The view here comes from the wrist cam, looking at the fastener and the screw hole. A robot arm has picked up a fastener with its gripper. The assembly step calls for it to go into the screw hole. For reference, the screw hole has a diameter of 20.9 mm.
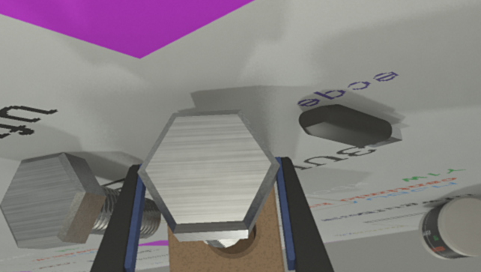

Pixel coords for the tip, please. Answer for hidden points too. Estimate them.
(221,222)
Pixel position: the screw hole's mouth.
(232,228)
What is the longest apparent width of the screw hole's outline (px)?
50
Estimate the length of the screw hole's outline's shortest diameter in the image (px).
48
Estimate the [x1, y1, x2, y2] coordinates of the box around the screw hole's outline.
[208, 204, 256, 253]
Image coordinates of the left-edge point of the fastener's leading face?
(197,222)
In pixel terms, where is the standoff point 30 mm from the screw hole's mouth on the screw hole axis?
(231,220)
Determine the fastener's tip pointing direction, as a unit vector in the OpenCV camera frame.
[0.03, 0.39, 0.92]
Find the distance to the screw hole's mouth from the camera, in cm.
23.2 cm
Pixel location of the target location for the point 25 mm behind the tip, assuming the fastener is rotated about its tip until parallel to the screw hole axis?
(218,214)
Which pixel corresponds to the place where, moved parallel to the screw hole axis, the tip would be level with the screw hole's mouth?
(222,228)
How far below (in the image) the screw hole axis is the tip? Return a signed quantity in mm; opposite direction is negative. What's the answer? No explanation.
-0.1
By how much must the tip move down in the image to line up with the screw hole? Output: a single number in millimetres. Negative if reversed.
+0.1
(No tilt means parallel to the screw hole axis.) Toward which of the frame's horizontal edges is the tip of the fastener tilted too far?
Toward the bottom edge
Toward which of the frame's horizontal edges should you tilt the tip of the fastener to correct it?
Toward the top edge
